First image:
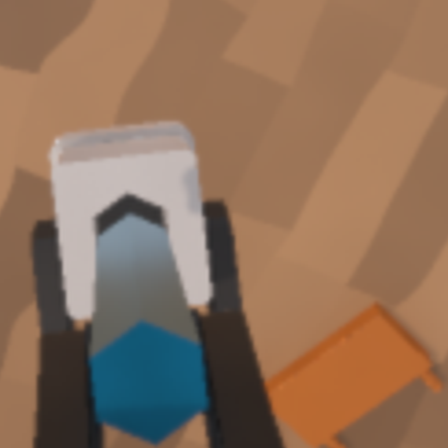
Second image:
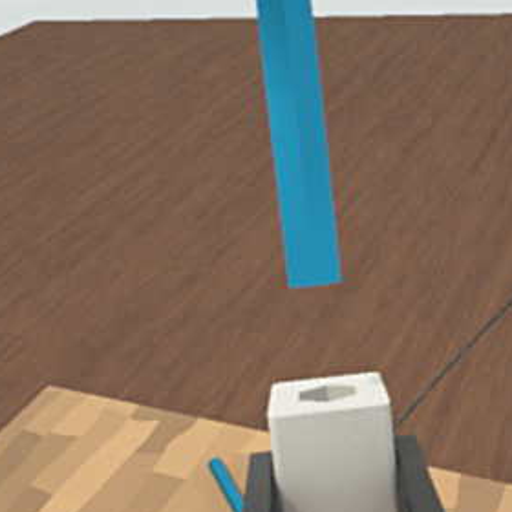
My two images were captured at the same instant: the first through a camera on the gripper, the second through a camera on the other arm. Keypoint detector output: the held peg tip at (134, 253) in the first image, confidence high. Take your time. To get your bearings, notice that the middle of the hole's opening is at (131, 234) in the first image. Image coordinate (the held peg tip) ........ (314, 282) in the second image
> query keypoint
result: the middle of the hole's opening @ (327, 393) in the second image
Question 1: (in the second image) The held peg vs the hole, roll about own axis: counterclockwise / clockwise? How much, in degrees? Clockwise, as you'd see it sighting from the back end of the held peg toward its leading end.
0 degrees

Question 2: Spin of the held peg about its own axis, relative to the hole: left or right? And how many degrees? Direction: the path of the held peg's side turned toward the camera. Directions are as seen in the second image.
0 degrees

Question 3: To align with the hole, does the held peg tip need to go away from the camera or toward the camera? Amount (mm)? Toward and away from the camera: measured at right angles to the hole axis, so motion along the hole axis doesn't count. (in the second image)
0 mm

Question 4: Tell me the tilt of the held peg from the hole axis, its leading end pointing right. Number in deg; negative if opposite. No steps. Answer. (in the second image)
0
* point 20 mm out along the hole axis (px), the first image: (134, 253)
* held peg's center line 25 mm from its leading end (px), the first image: (137, 283)
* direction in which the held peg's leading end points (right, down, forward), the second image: [0.10, 0.98, 0.18]
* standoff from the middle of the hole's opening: 20 mm
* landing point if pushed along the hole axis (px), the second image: (327, 393)
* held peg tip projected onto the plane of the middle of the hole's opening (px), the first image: (131, 234)

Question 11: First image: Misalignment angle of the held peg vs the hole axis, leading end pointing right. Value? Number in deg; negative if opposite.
0
